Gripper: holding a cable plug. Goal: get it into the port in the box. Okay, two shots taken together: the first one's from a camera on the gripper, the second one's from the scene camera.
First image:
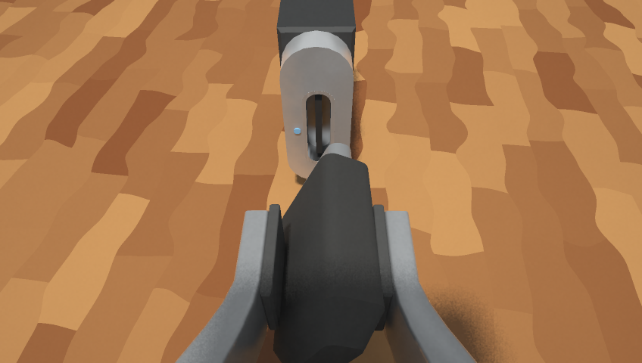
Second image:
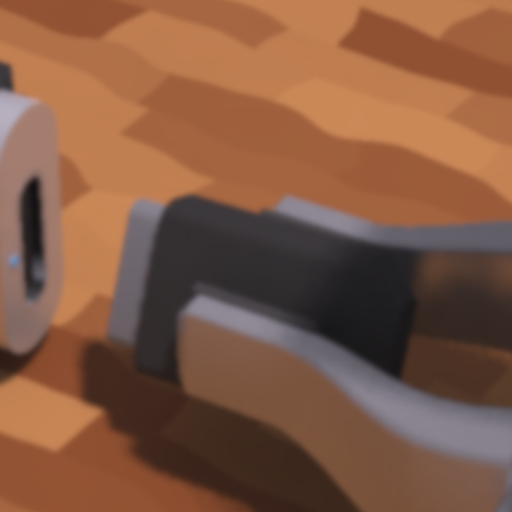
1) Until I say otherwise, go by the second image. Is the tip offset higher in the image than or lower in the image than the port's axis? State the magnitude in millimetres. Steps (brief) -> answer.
Tip at (125, 270), port at (32, 240)
Gap along the axis ≈ 17.1 mm
Pushed straight in, it lands at (35, 240)
Its miss has a component of 1.2 px up in the image
Scale that way ≈ 5.96 px/mm
Offset = 1.2 / 5.96 = 0.2 mm
=> higher, 0.2 mm

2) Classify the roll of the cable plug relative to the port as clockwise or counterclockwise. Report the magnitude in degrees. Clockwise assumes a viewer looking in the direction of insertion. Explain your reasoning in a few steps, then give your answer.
Across its tip, its midline runs from (111, 341) to (138, 198)
Matched to the port, that would run from (127, 329) to (122, 209)
So it's rolled about 25° clockwise
=> clockwise, 25°

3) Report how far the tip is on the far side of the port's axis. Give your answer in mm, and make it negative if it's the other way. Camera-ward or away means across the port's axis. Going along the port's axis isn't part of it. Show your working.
The second image: tip at (125, 270), port at (32, 240)
The first image: tip at (321, 175), port at (318, 130)
Let g be the gap along the axis, d the offset away from the second image's camera, and s the offset downward in the second image
s ≈ -0.2 mm
In the second image it looks 15.9 mm out along the axis: 0.9 g + 0.44 d = 15.9
In the first image it looks 0.9 mm across the axis (right is positive): 0.75 d - 0.66 s = 0.9
Solving: g = 17.2 mm, d = 1.0 mm
=> 1.0

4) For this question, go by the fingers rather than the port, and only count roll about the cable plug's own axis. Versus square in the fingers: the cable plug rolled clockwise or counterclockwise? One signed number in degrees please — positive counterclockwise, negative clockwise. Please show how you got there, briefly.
Across its tip, its midline runs from (111, 341) to (138, 198)
Square in the fingers, that would run from (127, 329) to (122, 209)
So it's rolled about 25° clockwise
=> -25

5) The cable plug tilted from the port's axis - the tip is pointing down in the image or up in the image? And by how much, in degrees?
down, 1°

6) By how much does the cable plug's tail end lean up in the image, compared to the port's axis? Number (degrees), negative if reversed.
1

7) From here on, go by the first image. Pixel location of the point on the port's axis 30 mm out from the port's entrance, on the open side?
(318, 213)

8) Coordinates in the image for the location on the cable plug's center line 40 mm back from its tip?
(323, 323)

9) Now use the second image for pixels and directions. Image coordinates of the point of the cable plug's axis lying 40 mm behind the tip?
(351, 342)

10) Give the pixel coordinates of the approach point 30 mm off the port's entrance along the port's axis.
(192, 294)

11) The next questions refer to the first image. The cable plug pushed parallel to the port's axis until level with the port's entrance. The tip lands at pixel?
(321, 131)
